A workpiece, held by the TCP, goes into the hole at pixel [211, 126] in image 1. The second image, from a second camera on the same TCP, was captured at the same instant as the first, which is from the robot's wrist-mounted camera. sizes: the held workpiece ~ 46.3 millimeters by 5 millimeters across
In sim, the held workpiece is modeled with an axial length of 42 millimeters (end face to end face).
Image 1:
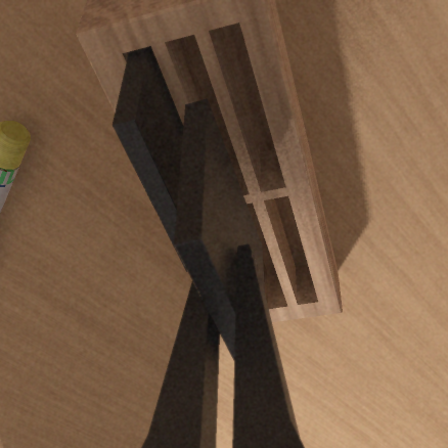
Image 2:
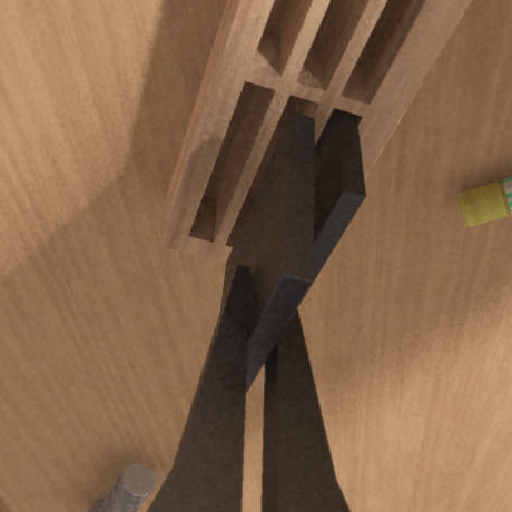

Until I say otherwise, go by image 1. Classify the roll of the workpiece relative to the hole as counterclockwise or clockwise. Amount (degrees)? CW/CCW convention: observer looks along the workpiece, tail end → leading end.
counterclockwise, 1°

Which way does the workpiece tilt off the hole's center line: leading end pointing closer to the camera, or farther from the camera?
farther

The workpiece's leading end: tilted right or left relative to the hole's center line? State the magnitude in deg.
left, 1°

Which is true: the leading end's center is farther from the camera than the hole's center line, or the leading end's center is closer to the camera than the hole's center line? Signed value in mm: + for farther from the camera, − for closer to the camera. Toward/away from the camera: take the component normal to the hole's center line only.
+5

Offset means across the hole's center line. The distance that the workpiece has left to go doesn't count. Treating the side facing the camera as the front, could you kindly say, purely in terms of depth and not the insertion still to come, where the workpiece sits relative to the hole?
Behind it

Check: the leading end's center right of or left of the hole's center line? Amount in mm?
right, 5 mm

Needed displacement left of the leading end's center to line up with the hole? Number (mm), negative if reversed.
+5
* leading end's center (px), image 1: [227, 182]
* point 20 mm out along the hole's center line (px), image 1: [207, 181]
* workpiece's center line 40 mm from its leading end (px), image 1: [227, 315]
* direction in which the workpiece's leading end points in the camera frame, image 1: [0.02, -0.75, 0.67]
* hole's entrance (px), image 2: [267, 181]
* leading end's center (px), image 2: [265, 198]
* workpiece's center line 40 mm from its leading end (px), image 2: [254, 348]
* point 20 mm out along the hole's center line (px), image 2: [266, 241]
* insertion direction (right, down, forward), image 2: [0.04, -0.76, 0.64]
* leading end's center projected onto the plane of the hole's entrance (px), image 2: [266, 158]
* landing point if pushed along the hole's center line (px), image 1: [229, 145]
